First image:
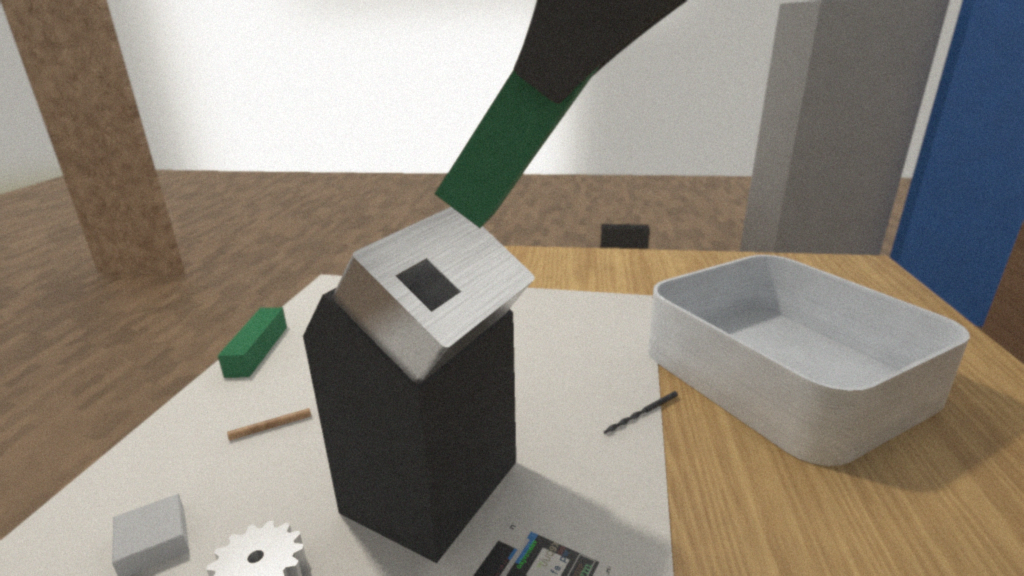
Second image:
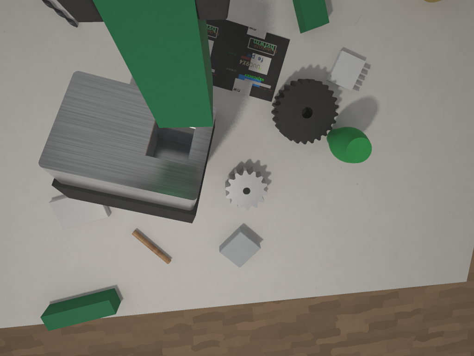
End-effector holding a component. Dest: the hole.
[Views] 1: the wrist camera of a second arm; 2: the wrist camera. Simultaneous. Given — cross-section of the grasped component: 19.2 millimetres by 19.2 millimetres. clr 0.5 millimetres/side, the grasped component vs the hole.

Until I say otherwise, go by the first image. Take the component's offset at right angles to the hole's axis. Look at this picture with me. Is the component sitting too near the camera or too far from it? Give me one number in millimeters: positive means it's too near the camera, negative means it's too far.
+5.0 mm
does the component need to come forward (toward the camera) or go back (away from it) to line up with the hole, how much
back, 5.0 mm
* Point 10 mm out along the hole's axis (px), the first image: x=439, y=268
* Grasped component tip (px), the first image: x=465, y=204
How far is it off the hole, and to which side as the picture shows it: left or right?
4.6 mm to the left
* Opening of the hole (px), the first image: x=429, y=283
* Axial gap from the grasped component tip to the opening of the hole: 45.5 mm
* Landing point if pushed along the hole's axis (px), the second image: x=182, y=149
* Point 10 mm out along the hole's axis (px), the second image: x=171, y=132
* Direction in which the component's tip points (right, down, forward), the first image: [-0.55, 0.70, 0.45]
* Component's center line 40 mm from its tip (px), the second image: x=162, y=18
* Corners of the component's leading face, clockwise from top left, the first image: x=433, y=194, x=452, y=181, x=495, y=213, x=479, y=228
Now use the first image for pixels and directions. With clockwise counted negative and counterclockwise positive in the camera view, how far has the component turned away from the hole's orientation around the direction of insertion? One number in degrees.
+12°
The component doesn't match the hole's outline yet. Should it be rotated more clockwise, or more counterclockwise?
It should be rotated more clockwise.
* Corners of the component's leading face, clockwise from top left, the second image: x=161, y=80, x=212, y=79, x=213, y=126, x=159, y=127
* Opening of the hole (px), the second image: x=171, y=141
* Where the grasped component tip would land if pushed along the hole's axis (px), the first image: x=415, y=284
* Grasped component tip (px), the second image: x=186, y=103
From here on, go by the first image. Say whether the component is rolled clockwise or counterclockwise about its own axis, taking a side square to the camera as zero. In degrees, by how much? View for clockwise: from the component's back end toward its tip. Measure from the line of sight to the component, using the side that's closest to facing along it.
Clockwise, 7 degrees
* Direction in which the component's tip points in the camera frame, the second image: [0.00, 0.27, 0.96]
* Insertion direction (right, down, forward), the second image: [-0.20, 0.27, 0.94]
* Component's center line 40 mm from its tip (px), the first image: x=530, y=107
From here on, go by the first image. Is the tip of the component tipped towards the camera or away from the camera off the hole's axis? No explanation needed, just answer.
Towards
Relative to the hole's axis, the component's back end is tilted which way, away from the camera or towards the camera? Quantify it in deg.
Away, 11 degrees
